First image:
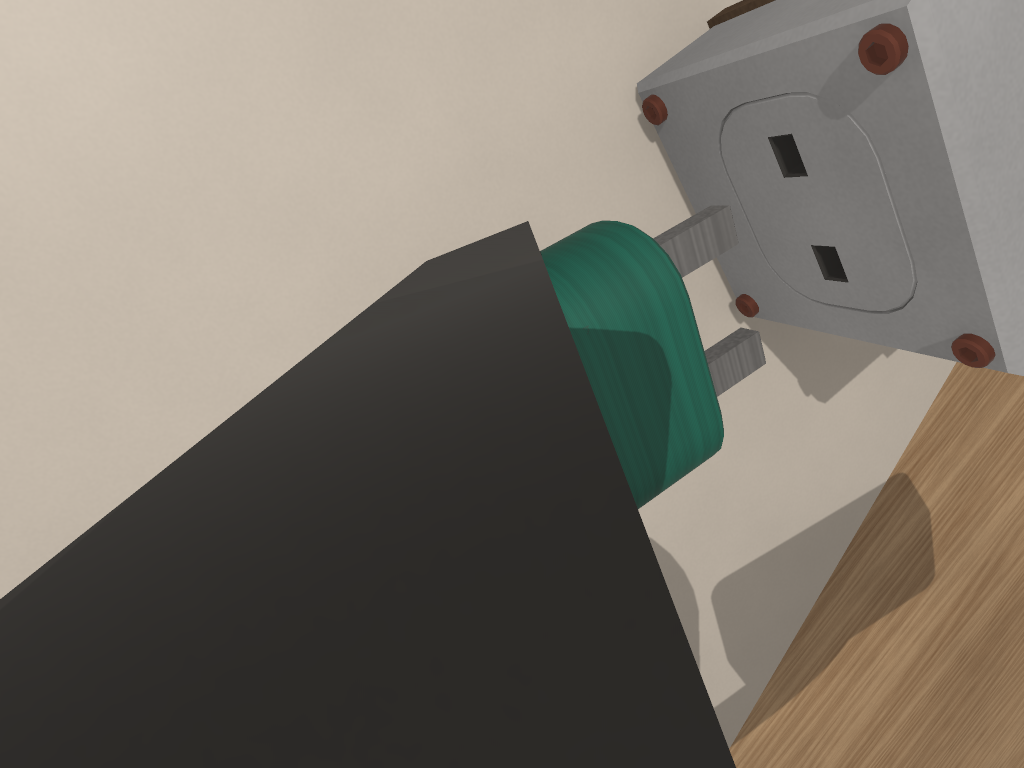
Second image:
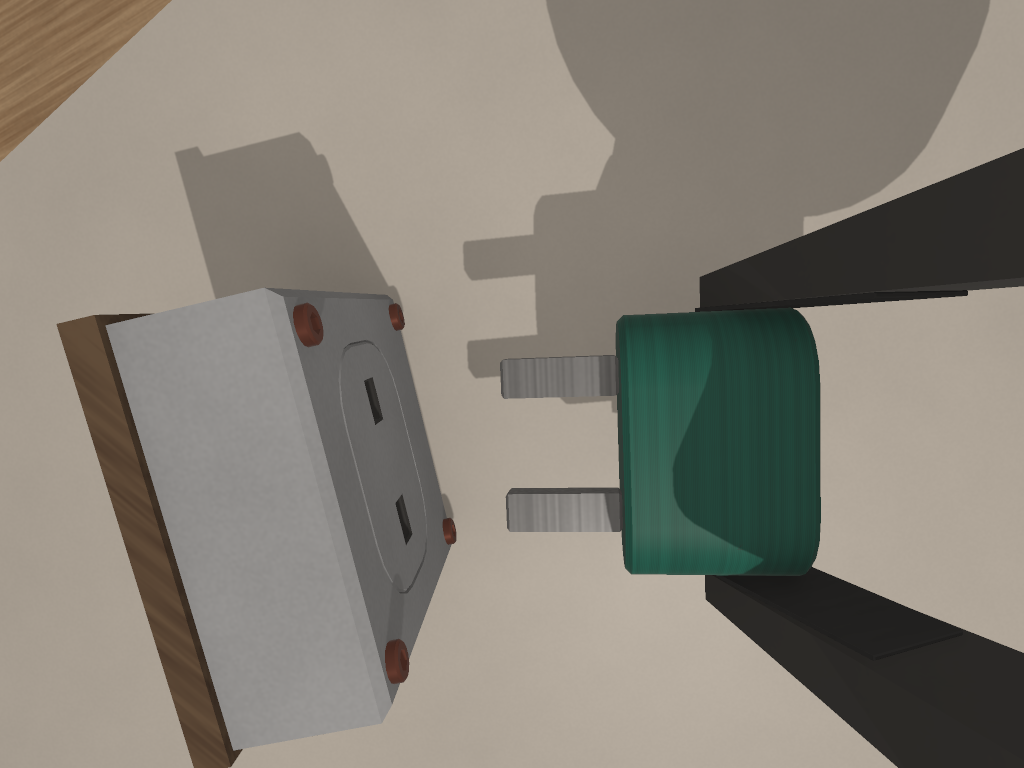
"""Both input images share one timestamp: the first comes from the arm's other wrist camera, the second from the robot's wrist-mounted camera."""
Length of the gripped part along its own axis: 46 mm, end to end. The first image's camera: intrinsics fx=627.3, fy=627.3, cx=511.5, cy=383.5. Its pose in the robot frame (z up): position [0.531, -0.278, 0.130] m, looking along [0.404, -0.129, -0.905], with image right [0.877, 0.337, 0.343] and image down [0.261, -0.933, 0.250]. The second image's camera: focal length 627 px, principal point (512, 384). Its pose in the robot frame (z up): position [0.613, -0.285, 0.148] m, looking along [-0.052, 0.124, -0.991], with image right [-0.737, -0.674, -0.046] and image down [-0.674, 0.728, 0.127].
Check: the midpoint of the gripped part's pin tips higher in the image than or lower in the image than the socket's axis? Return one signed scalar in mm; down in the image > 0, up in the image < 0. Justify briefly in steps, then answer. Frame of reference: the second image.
Tip at (504, 444), socket at (389, 460)
Gap along the axis ≈ 21.3 mm
Pushed straight in, it lands at (381, 470)
Its miss has a component of 8.6 px down in the image
Scale that way ≈ 5.81 px/mm
Offset = 8.6 / 5.81 = 1.5 mm
Answer: 1.5

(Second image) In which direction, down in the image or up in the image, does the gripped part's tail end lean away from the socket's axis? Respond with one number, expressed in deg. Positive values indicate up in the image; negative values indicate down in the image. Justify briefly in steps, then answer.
Tip at (504, 444)
30 mm back along its center line: (690, 441)
If it were straight, that would be at (684, 406)
The difference has a component of 35.1 px down in the image
At about 6.26 px/mm, that's 35.1 / 6.26 = 5.6 mm
Its tail end leans asin(5.6 / 30) = 11° that way, so its tip points up in the image
Answer: -11

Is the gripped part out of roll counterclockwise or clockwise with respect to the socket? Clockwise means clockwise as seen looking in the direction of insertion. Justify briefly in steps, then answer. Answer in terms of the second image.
Across its tip, its midline runs from (501, 359) to (508, 528)
Matched to the socket, that would run from (500, 359) to (509, 526)
So it's rolled about 3° clockwise
Answer: clockwise

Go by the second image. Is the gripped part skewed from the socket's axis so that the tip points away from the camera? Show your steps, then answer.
If it were straight, the gripped part would be seen about 84° from end-on
It's seen about 81° from end-on
Its tail end leans 84 - 81 = 3° toward the camera, so its tip points away from the camera
Answer: yes

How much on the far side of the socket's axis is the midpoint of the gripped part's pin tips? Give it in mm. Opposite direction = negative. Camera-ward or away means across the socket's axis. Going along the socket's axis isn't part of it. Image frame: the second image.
-5.4

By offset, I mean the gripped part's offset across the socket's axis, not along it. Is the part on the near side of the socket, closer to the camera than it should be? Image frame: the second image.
Yes

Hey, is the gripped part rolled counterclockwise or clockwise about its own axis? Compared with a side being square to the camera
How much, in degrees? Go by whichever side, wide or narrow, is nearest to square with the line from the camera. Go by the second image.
counterclockwise, 10°
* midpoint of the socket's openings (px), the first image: (809, 212)
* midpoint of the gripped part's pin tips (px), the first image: (741, 286)
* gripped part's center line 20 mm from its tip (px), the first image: (648, 345)
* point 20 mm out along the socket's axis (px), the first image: (726, 280)
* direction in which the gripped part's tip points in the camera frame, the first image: [0.82, -0.50, 0.27]
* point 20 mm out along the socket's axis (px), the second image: (499, 437)
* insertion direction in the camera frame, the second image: [-0.97, 0.21, 0.07]
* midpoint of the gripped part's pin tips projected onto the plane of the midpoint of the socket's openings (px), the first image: (834, 210)
